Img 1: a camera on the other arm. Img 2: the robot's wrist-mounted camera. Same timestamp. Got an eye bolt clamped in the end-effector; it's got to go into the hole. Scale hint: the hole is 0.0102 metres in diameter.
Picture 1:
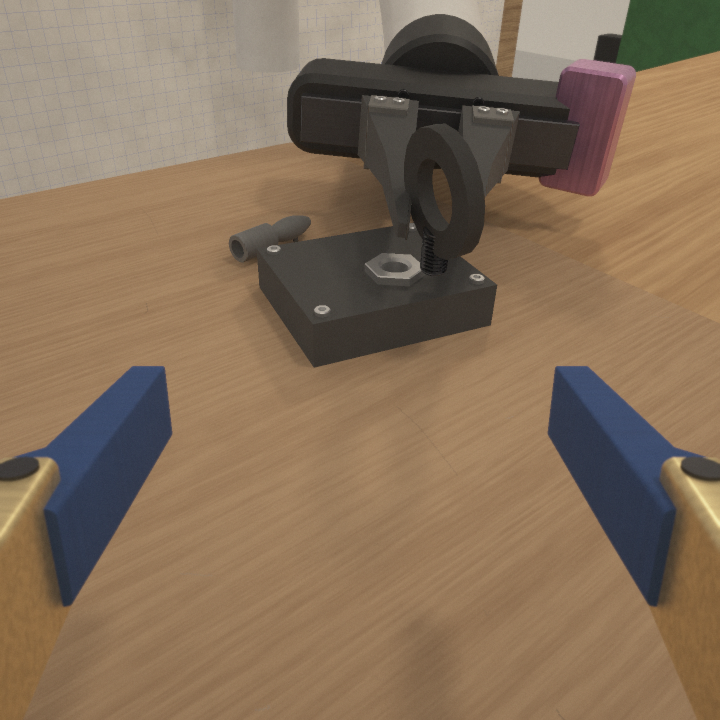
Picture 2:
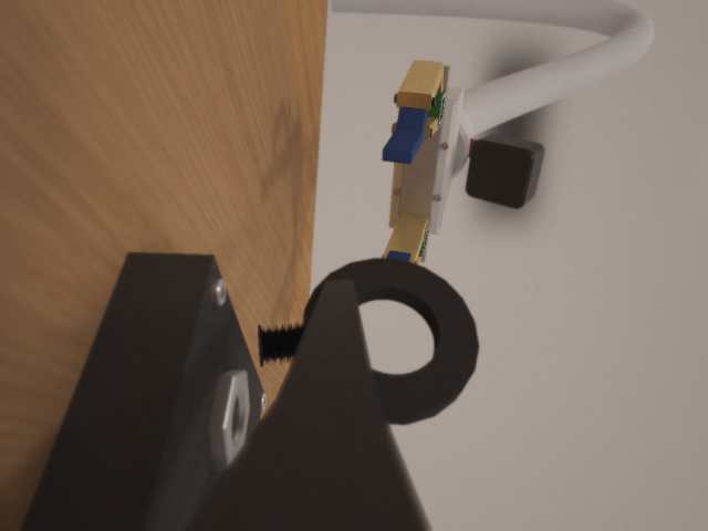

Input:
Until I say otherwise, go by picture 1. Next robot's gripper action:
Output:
Tilt the eye bolt's tail end 13° away from the camera, pivoting on its tip. Move the eye bolt 14.0 mm left and 7.9 mm away from the camera. Then slide it straight in.
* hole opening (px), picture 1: (395, 264)
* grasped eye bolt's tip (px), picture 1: (433, 268)
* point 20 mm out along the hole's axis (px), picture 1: (398, 214)
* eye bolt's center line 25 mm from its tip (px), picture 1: (440, 208)
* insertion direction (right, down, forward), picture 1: [-0.02, 0.82, 0.57]
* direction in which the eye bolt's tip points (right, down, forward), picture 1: [-0.01, 0.68, 0.73]
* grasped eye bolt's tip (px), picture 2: (258, 346)
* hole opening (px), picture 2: (238, 417)
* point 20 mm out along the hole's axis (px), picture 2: (327, 420)
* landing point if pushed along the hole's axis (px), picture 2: (242, 345)
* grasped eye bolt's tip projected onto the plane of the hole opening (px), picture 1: (432, 277)
